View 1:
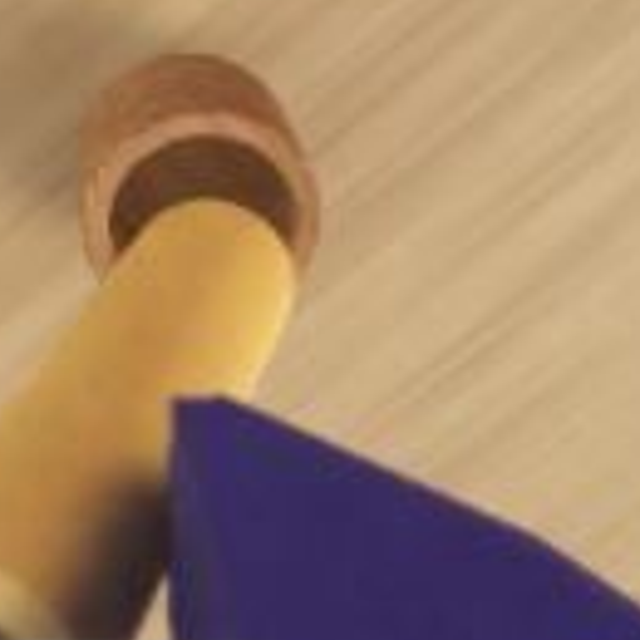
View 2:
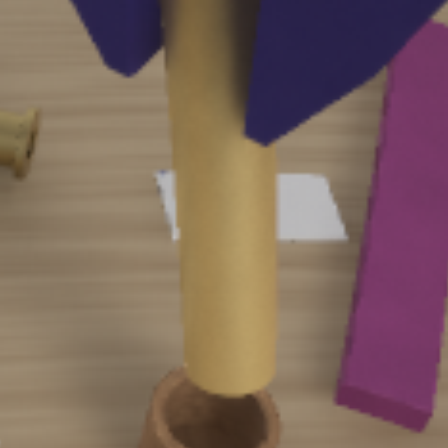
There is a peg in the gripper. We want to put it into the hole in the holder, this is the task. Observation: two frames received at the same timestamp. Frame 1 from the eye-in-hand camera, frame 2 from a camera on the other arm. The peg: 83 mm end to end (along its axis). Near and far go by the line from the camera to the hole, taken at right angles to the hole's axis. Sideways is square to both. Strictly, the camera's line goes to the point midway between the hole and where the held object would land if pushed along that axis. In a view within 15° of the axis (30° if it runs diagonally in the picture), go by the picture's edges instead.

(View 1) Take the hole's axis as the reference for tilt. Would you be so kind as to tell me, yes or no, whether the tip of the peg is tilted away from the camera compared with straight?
Yes
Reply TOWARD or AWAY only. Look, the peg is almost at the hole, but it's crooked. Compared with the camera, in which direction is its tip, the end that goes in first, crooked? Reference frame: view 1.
AWAY
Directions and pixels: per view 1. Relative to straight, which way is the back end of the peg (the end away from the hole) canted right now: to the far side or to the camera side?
Camera side
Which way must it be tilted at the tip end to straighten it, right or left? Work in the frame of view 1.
left
